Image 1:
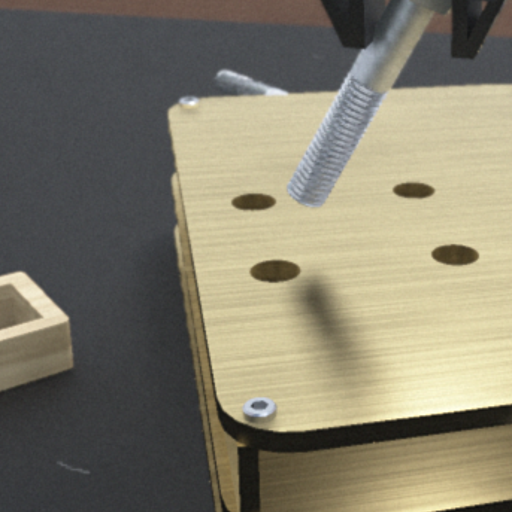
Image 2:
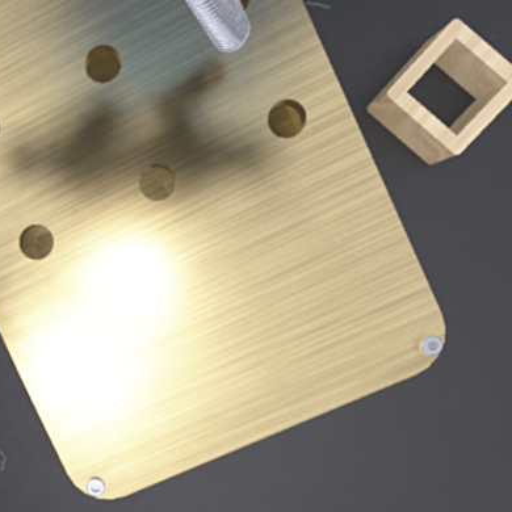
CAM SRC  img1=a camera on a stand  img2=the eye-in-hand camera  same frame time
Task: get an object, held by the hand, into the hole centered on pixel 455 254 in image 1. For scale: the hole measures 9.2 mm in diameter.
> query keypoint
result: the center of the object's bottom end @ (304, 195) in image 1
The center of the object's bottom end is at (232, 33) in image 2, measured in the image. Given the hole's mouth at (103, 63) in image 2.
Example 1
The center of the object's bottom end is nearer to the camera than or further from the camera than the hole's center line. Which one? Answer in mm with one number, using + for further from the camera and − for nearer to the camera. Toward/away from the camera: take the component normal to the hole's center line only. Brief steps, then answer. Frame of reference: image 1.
Image 1: bottom at (304, 195), hole at (455, 254)
Image 2: bottom at (232, 33), hole at (103, 63)
Let g be the gap along the axis, d the offset away from image 1's camera, and s the offset to the right in image 1
s ≈ -28.5 mm
In image 1 it looks 9.8 mm out along the axis: 0.9 g + 0.44 d + 0.03 s = 9.8
In image 2 it looks 1.4 mm out along the axis: 0.42 g - 0.9 d - 0.08 s = 1.4
Solving: g = 9.3 mm, d = 5.3 mm
Answer: 5.3
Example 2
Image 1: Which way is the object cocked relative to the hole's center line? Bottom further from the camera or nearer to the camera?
further
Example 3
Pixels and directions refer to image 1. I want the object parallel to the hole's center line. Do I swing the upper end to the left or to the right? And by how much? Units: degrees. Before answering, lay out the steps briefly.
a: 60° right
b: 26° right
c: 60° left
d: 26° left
Bottom at (304, 195)
30 mm back along its center line: (377, 67)
If it were straight, that would be at (303, 41)
The difference has a component of 75.2 px to the right
At about 5.65 px/mm, that's 75.2 / 5.65 = 13.3 mm
Its upper end leans asin(13.3 / 30) = 26° that way, so its bottom points to the left
Answer: d
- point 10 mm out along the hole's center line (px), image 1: (457, 206)
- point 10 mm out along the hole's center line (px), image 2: (100, 42)
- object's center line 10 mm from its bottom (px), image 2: (218, 10)
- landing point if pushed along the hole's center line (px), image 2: (223, 55)
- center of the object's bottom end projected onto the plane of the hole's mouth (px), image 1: (305, 240)
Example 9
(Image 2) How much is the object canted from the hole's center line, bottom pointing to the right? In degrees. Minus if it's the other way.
27
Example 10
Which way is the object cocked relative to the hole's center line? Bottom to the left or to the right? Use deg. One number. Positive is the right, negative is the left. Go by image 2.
27
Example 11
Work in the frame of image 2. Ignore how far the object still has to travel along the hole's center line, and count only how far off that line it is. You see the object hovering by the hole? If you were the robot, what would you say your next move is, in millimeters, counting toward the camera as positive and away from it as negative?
+4.9 mm
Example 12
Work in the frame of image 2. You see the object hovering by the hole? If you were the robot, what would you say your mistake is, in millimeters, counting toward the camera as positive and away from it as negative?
-4.9 mm
